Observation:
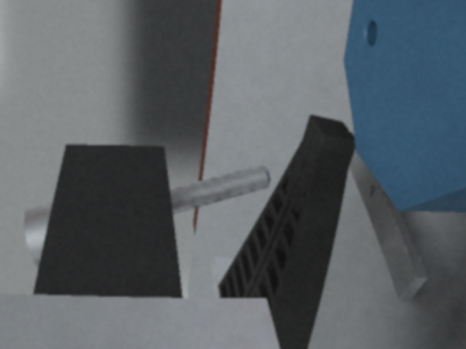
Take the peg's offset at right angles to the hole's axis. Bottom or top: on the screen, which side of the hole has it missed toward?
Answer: bottom
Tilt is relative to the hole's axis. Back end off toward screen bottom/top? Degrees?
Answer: Toward screen bottom, 16°
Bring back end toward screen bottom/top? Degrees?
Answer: Toward screen top, 16°
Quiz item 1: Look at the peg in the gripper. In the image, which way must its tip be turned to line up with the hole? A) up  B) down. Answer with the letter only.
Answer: B
